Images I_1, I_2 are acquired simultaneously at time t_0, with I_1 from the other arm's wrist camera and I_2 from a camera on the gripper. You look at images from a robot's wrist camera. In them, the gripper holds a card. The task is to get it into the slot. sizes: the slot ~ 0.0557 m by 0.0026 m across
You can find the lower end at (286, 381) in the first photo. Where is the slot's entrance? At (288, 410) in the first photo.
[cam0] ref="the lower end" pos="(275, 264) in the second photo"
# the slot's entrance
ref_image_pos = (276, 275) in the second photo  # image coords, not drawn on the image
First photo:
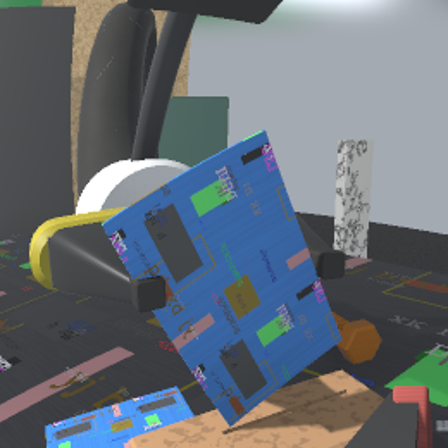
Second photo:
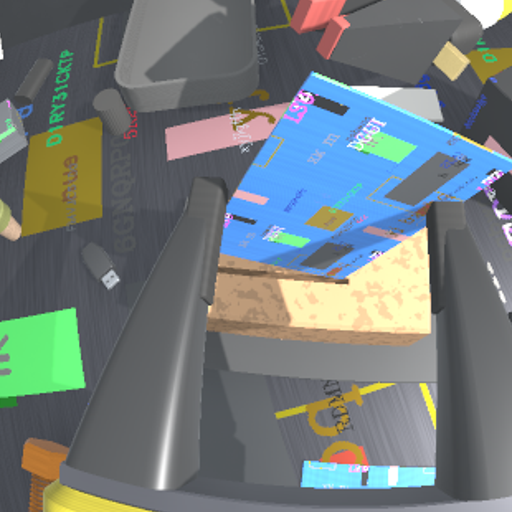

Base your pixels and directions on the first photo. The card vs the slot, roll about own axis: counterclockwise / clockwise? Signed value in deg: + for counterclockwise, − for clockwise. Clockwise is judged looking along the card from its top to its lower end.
1.3

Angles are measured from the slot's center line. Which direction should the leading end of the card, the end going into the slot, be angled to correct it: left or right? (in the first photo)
left

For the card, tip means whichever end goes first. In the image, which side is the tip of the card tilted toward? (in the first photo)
Right

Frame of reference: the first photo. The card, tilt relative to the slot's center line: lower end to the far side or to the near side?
Far side

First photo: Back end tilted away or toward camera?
toward
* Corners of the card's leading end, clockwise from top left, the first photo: (232, 424), (338, 341), (339, 341), (233, 425)
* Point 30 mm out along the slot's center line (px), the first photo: (284, 337)
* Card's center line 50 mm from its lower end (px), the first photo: (231, 272)
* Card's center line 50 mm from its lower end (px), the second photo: (344, 202)
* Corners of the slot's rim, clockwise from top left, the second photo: (207, 265), (349, 278), (349, 284), (206, 271)
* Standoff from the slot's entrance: 12.6 mm
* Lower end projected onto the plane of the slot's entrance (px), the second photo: (276, 275)
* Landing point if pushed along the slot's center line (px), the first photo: (288, 410)
